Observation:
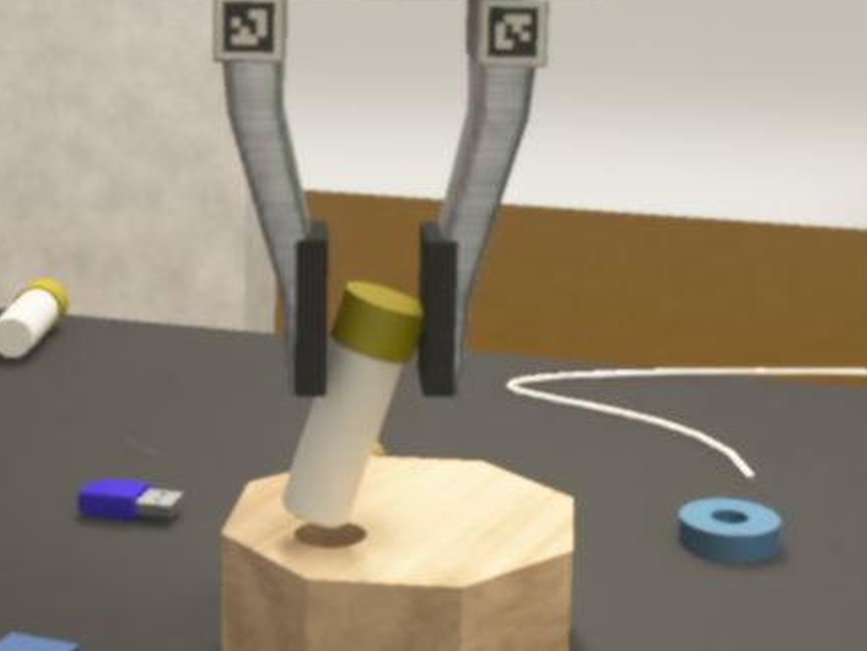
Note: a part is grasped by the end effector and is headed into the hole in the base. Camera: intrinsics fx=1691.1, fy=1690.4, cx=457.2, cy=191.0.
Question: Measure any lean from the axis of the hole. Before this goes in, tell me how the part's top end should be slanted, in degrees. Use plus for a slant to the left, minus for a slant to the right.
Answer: +18°

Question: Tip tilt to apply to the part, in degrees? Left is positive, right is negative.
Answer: -18°

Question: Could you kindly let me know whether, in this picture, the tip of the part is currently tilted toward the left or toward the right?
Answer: The tip is tilted toward the left.

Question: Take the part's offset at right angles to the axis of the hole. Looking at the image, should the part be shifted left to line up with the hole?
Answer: No
